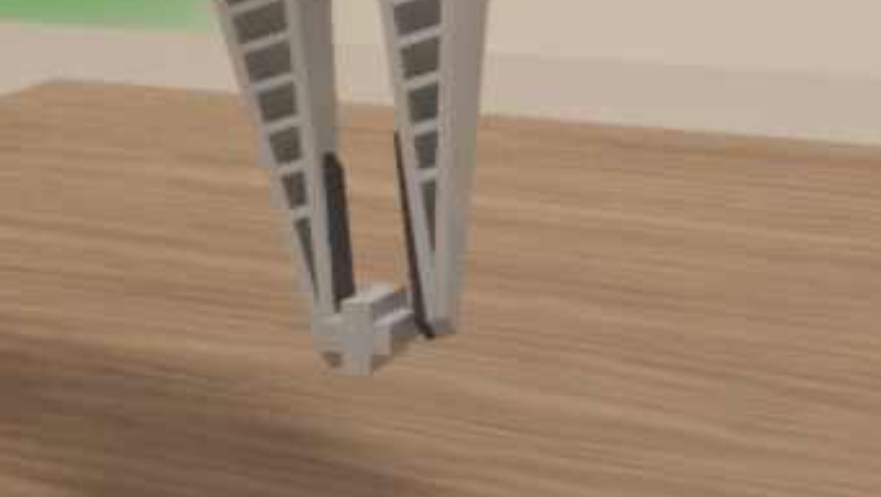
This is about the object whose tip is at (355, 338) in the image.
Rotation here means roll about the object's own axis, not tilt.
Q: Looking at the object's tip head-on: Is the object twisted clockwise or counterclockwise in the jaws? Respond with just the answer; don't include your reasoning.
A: Clockwise
